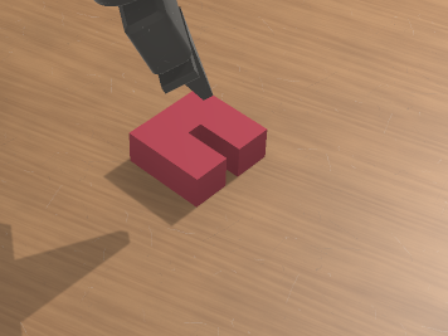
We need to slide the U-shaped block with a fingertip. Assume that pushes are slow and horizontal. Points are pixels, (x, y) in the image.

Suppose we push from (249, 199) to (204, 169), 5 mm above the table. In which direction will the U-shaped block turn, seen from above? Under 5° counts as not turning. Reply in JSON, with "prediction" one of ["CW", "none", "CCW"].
{"prediction": "CW"}
